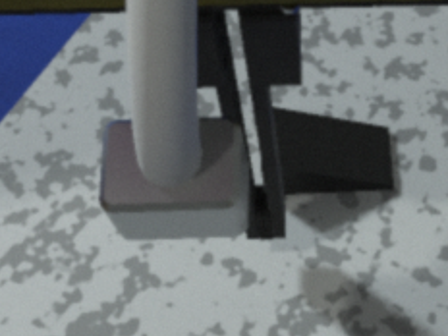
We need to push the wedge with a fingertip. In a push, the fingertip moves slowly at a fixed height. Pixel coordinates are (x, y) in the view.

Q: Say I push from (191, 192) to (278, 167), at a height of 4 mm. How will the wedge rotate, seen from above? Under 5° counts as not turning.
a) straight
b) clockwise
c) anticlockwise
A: a
